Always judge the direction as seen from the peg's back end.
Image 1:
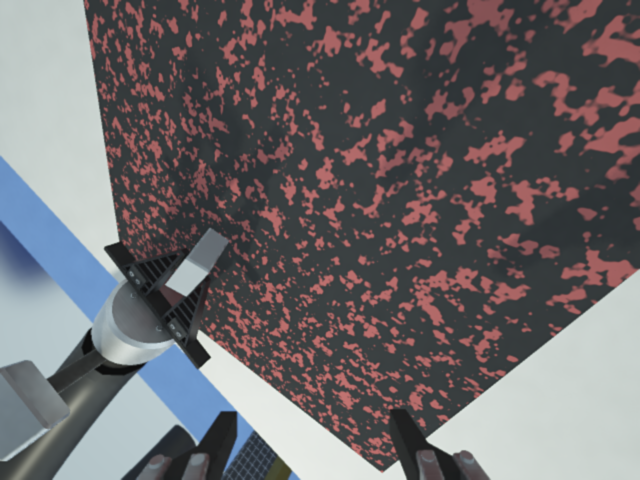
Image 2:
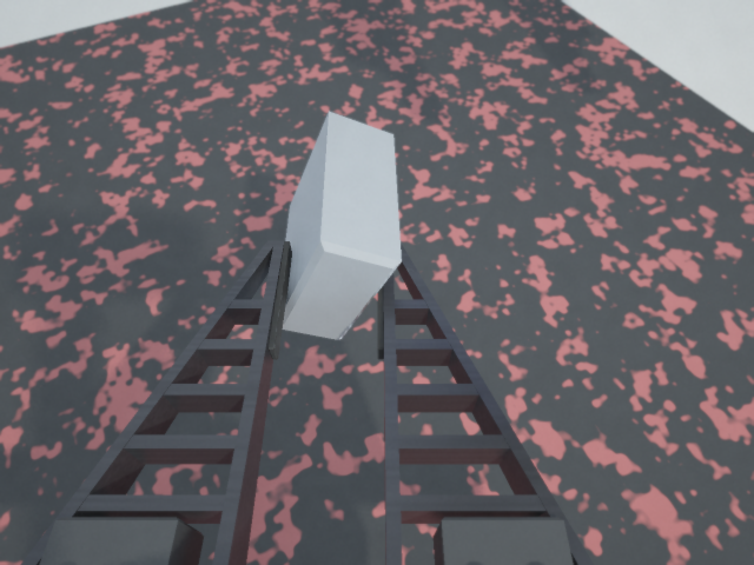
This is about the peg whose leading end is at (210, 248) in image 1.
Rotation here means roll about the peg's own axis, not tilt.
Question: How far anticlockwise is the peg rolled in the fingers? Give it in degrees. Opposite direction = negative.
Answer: -24
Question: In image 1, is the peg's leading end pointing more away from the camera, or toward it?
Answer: toward
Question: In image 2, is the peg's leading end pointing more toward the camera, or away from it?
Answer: away
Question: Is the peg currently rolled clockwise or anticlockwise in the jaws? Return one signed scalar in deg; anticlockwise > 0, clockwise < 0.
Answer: -24
